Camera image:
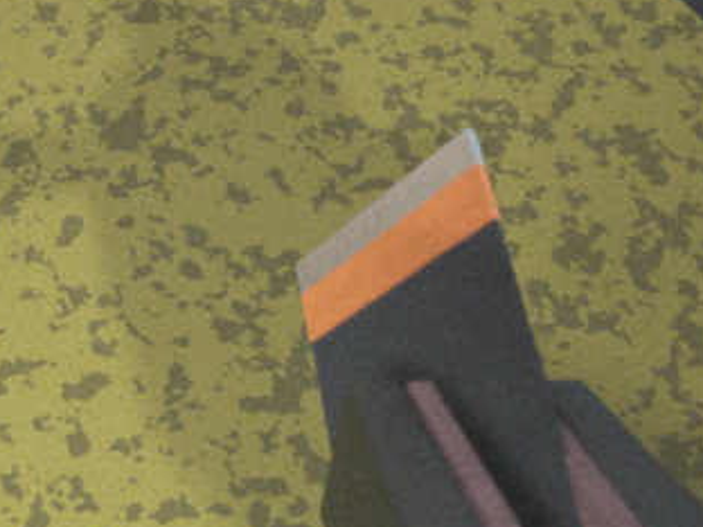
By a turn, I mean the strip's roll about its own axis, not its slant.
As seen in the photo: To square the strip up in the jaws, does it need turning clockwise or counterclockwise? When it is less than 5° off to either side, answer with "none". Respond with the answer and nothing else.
Counterclockwise
